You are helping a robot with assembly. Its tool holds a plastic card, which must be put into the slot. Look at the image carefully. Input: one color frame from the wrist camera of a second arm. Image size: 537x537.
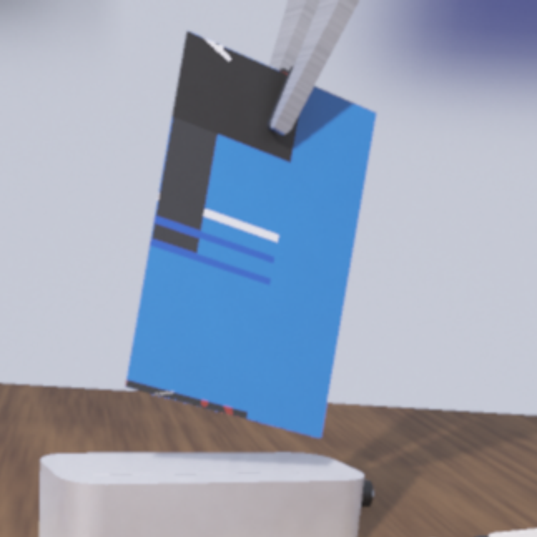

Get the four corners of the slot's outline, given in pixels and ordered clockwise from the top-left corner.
[98, 474], [292, 471], [294, 472], [100, 475]
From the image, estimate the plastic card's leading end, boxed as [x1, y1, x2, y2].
[130, 388, 316, 437]
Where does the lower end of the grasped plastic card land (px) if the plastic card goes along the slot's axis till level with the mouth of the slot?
[222, 473]
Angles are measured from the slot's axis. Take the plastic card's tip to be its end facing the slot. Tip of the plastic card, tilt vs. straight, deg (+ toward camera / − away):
20°
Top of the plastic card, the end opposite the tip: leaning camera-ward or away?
Away
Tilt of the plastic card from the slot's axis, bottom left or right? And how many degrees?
left, 6°
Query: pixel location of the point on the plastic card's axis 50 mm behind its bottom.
[261, 215]
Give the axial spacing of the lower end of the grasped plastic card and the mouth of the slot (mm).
14.9 mm
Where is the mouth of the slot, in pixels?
[200, 473]
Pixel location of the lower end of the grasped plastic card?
[227, 414]
